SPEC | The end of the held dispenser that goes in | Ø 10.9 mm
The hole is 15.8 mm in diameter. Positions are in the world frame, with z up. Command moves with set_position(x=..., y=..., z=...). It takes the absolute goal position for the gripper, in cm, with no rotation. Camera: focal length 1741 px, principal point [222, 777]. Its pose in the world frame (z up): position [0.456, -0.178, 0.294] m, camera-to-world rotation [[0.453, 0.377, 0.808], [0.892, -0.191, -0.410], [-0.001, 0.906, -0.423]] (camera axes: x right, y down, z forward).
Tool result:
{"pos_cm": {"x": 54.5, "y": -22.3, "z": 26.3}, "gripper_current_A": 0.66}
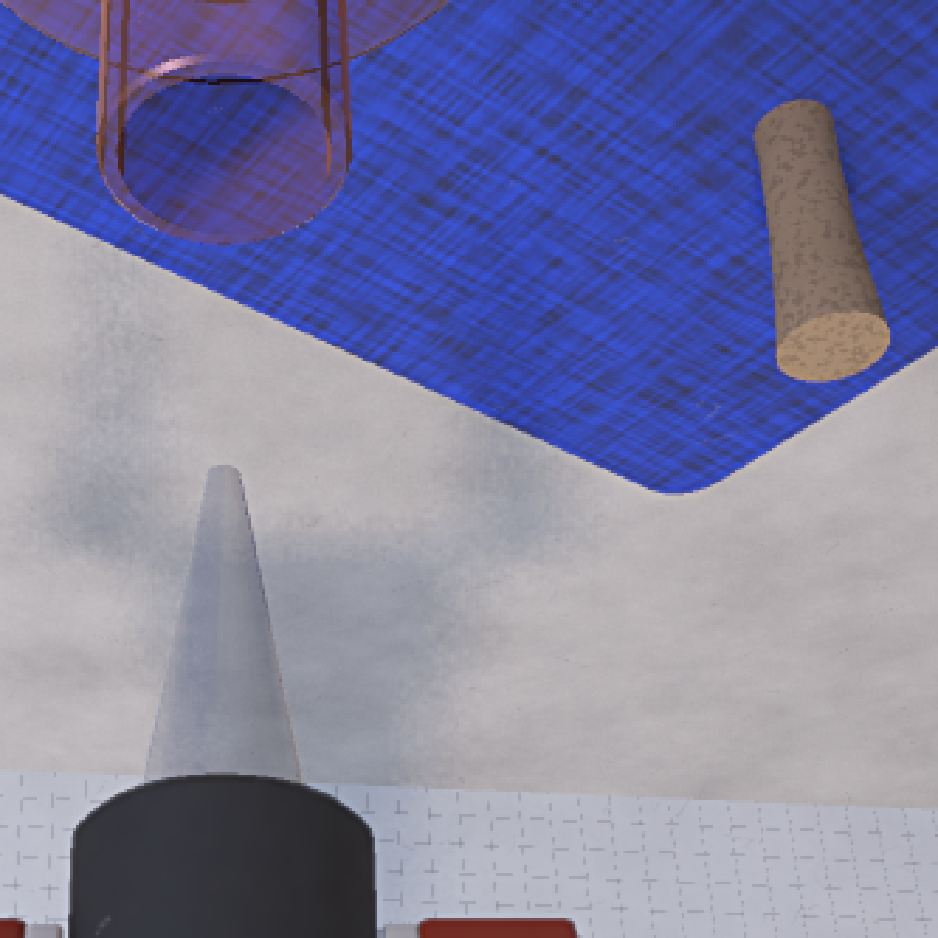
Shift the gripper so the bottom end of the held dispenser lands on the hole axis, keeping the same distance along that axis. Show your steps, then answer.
Now at {"x": 54.5, "y": -22.3, "z": 26.3}
Move by {"x": 0.1, "y": 0.0, "z": 0.0}
x: 54.5 + 0.1 = 54.6
y: -22.3 + 0.0 = -22.3
z: 26.3 + 0.0 = 26.3
Final answer: set_position(x=54.6, y=-22.3, z=26.3)
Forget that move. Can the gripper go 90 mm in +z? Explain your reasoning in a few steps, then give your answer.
Now at {"x": 54.5, "y": -22.3, "z": 26.3}
Move by {"x": 0.0, "y": 0.0, "z": 9.0}
x: 54.5 + 0.0 = 54.5
y: -22.3 + 0.0 = -22.3
z: 26.3 + 9.0 = 35.3
Final answer: set_position(x=54.5, y=-22.3, z=35.3)
